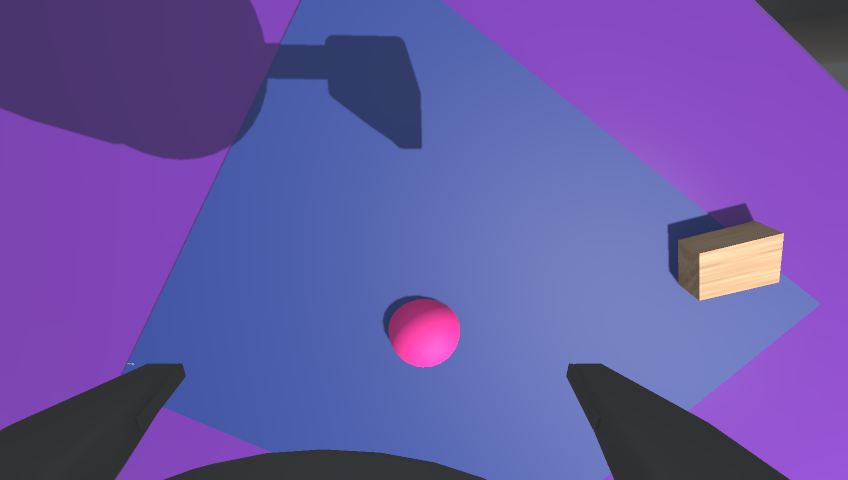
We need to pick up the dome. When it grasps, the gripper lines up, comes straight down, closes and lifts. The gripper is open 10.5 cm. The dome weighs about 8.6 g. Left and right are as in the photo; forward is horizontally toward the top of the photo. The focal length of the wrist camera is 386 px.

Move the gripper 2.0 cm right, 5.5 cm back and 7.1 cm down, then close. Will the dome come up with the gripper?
No

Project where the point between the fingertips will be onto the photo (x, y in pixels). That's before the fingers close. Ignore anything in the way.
(435, 356)
